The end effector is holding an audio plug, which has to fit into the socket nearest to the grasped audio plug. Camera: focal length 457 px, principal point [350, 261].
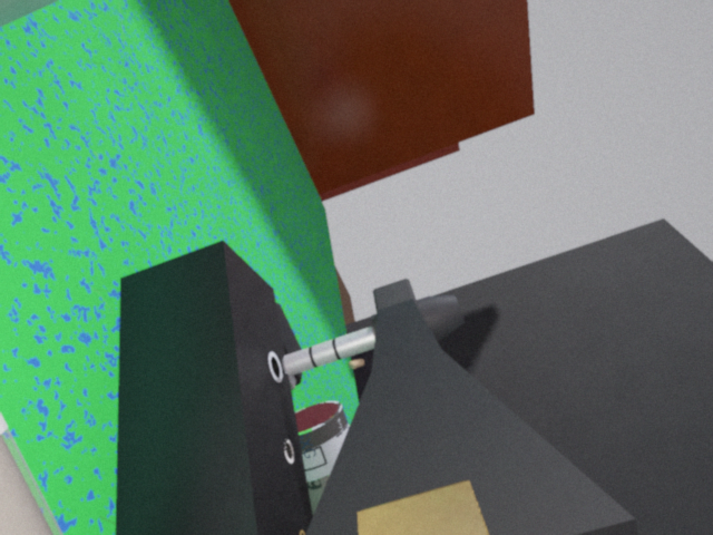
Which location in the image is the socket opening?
[275, 367]
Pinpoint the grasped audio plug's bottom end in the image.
[285, 366]
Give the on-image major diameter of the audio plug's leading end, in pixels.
15 px
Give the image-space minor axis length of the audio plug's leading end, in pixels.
5 px
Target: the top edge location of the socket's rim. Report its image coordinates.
[272, 356]
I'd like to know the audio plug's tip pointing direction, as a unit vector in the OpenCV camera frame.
[-0.94, 0.33, 0.12]
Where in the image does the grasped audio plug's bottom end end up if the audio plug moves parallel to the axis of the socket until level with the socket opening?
[276, 369]
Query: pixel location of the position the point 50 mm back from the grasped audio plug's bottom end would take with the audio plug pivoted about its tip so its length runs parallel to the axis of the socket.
[443, 314]
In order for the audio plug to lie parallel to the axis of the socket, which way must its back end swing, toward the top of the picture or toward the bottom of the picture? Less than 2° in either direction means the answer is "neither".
neither
